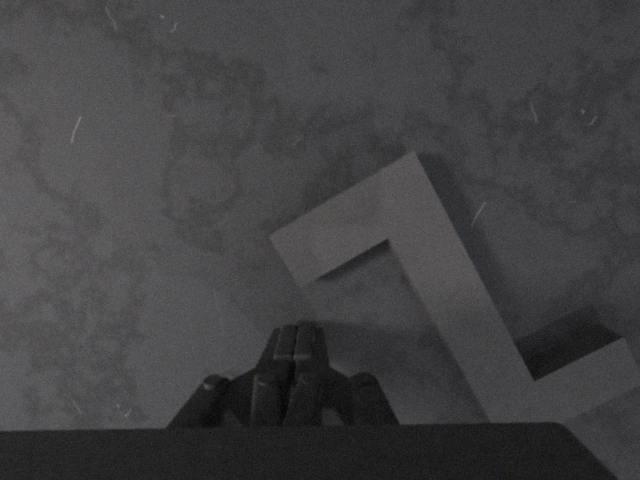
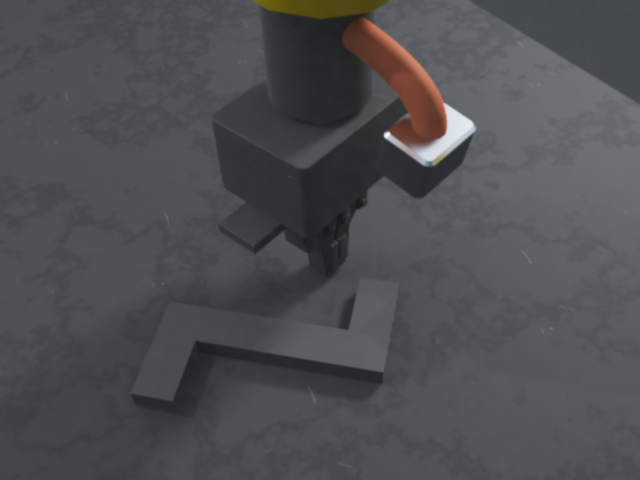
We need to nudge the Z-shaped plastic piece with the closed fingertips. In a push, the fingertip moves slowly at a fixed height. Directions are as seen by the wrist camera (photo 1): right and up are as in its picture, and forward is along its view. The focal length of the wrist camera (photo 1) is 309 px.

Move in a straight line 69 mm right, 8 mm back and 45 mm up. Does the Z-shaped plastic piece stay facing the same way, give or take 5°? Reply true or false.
false

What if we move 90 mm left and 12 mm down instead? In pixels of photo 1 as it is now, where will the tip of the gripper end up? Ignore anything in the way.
(73, 372)

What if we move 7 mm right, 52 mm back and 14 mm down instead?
(315, 479)
